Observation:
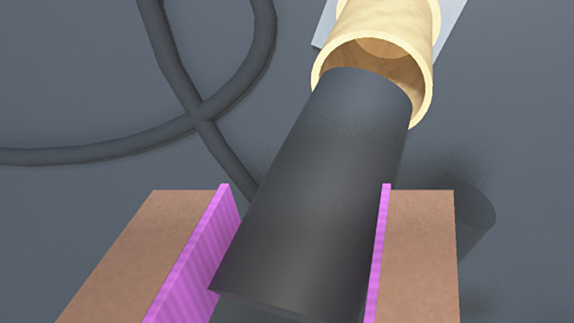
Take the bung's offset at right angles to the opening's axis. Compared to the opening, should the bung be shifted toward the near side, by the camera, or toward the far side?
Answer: Toward the far side, 1.2 mm.
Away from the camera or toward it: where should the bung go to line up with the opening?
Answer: Away from it
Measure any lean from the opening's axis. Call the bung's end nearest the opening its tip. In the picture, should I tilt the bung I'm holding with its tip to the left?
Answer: Yes
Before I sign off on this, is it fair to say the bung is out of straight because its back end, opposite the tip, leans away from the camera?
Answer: Yes
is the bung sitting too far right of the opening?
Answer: no
